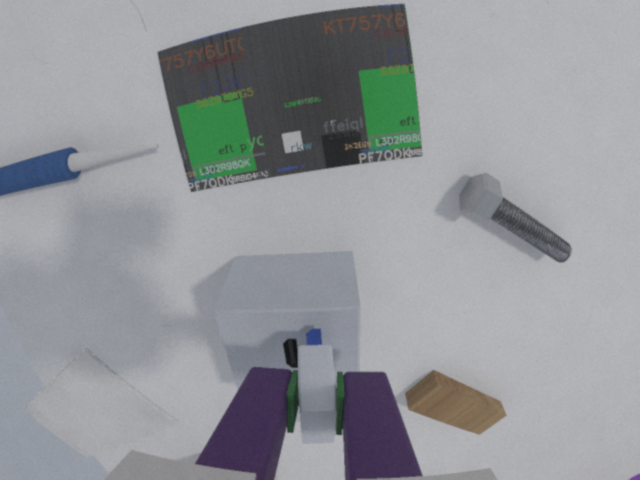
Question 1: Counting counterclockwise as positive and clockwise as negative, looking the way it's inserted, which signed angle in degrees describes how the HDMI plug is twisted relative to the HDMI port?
-4°
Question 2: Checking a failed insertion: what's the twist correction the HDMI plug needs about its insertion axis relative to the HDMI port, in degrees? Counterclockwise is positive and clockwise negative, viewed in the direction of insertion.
4°
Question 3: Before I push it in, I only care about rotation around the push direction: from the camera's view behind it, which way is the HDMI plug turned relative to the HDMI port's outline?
Clockwise
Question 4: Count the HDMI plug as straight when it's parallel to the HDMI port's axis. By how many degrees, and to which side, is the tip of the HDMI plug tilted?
4° to the left
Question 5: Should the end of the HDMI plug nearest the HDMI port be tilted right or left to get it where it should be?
right
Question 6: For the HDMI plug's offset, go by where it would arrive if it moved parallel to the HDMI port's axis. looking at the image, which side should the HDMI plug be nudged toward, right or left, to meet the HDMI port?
left
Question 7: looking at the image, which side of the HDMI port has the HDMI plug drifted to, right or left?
right
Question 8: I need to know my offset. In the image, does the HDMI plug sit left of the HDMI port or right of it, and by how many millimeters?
Right of it, 6.9 mm
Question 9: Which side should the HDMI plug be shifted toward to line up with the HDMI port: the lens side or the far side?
the far side
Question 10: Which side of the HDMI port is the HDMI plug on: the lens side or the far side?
the lens side
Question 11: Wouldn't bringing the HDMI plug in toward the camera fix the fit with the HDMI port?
No
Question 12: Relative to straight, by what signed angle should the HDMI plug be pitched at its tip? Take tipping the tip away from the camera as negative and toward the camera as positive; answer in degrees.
-5°
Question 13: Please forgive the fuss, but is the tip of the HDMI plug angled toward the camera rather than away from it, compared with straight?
Yes
